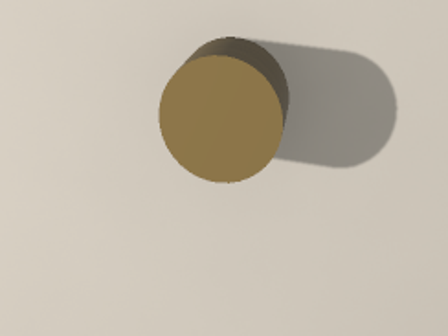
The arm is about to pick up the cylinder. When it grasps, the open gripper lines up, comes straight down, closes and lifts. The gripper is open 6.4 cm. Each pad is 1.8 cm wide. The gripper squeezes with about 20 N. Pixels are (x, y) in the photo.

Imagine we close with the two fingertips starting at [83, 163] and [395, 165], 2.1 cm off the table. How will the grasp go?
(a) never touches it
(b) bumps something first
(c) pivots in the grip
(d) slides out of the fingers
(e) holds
e
